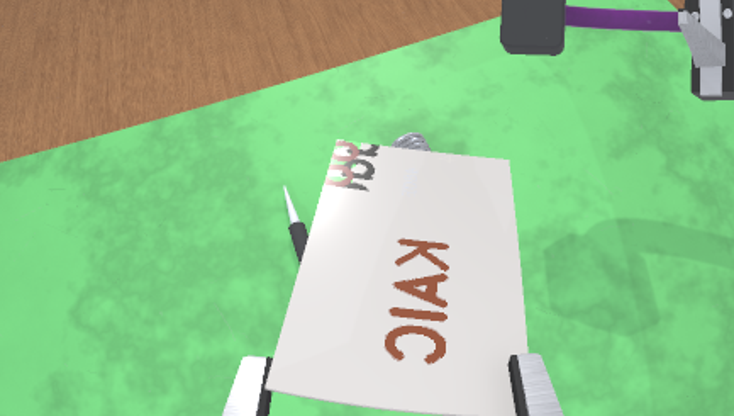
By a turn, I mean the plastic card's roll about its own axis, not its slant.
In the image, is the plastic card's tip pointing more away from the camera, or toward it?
away
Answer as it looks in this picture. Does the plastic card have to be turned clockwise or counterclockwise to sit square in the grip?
counterclockwise
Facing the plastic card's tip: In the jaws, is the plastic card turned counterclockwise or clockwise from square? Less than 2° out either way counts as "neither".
counterclockwise
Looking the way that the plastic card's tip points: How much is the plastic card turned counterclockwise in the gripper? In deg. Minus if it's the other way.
-5
